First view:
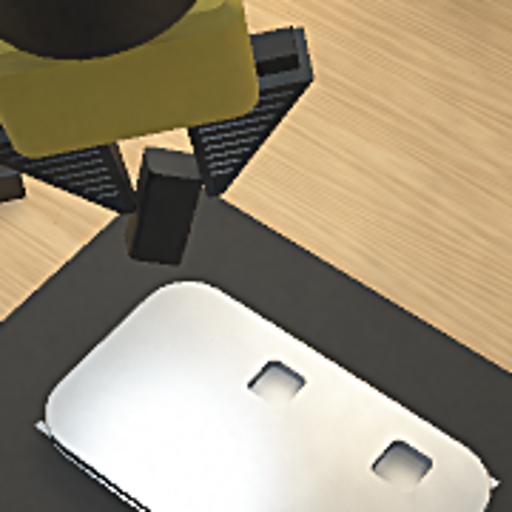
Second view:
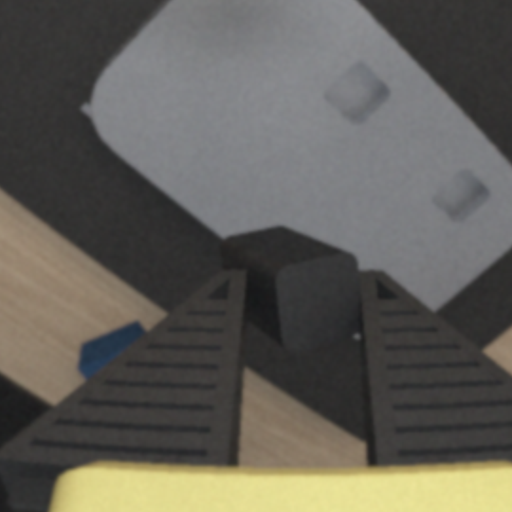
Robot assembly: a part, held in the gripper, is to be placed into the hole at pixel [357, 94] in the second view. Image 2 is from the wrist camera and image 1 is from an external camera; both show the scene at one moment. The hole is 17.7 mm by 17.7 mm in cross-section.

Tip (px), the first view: [152, 248]
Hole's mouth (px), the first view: [276, 383]
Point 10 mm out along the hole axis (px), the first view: [276, 368]
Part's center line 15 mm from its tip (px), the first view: [163, 206]
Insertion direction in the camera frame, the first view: [0.02, 0.51, 0.86]
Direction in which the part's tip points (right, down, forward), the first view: [-0.26, 0.76, 0.60]
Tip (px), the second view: [259, 267]
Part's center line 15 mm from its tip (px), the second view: [287, 283]
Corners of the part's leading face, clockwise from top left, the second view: [218, 237], [290, 223], [297, 295], [228, 312]
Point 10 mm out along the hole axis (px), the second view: [363, 105]
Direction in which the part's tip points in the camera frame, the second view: [-0.43, -0.07, 0.90]
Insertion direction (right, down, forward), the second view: [-0.13, -0.42, 0.90]
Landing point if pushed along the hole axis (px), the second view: [238, 110]
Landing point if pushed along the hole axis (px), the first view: [173, 404]
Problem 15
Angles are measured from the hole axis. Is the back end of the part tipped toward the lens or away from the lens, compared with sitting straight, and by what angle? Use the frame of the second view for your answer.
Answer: Toward the lens, 13.1°
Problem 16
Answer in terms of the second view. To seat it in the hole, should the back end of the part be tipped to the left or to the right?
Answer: left
